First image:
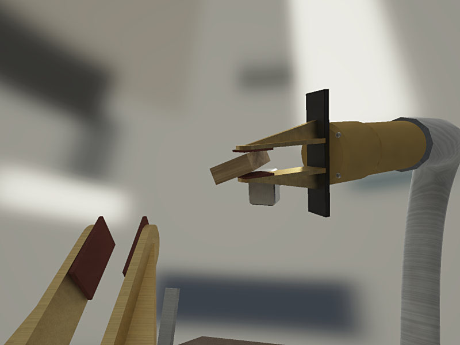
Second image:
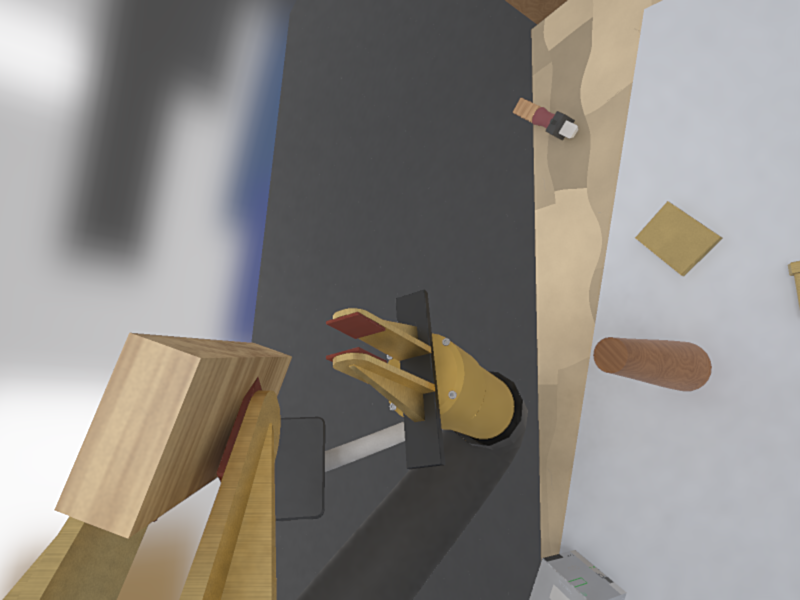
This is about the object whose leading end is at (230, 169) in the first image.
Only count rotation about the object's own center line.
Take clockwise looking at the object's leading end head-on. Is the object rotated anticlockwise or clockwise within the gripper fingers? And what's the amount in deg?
19 deg anticlockwise

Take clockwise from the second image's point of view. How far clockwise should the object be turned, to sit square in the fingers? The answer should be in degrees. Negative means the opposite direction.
-19

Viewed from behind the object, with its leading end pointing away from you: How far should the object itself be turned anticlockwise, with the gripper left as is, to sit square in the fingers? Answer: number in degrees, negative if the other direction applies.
19

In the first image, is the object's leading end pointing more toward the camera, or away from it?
toward
